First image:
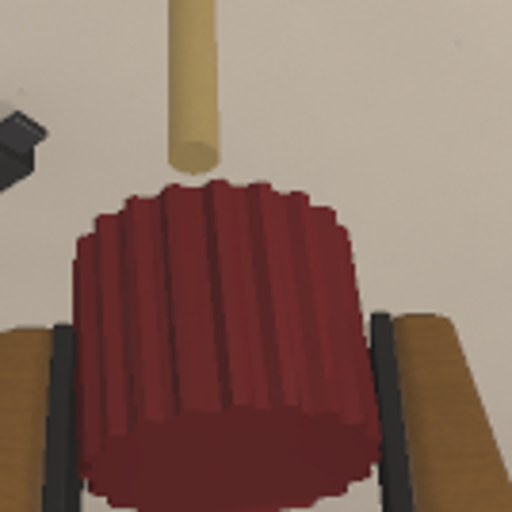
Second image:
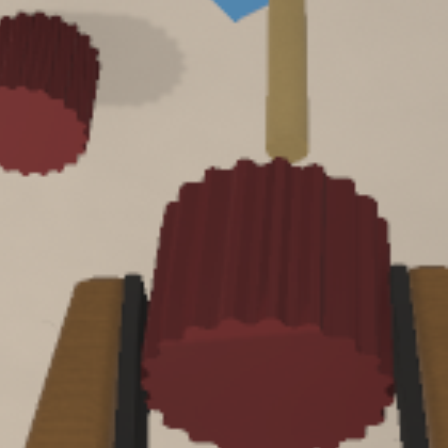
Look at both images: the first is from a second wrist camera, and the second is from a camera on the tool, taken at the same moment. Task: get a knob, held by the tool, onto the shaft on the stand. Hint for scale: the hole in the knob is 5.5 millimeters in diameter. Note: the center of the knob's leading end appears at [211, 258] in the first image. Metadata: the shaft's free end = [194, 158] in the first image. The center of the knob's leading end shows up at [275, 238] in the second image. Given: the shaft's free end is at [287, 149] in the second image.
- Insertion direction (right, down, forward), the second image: [-0.08, -0.65, 0.76]

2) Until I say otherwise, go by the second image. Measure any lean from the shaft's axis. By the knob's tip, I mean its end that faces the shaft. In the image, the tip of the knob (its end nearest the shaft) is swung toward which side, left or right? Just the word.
right

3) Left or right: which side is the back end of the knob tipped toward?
Left

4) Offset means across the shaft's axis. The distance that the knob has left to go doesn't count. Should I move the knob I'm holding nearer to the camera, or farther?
I should move it nearer.
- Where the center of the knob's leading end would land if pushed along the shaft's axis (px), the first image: [208, 152]

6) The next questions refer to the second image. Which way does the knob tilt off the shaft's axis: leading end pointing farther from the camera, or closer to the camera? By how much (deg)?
4 deg farther

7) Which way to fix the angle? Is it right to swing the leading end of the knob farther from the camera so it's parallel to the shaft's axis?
No
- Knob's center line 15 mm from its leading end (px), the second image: [268, 345]
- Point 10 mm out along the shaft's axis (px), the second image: [288, 214]
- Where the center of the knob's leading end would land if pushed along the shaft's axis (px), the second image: [275, 154]
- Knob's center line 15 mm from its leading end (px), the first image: [225, 404]
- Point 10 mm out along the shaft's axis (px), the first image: [195, 240]

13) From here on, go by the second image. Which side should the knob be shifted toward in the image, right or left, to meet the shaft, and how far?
Right, 1.5 mm
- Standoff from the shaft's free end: 12.8 mm
